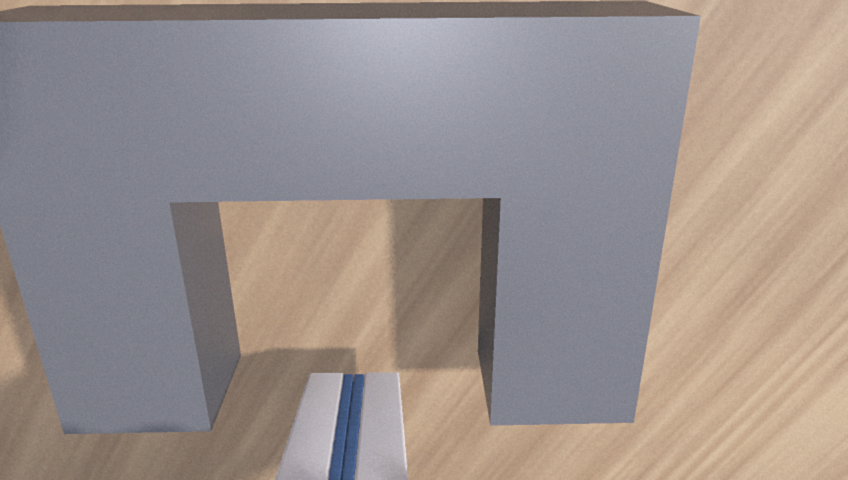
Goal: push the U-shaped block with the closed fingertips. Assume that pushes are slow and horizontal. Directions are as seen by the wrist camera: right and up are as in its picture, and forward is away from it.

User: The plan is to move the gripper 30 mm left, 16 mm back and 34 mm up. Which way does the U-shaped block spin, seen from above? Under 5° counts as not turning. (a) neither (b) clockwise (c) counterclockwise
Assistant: b
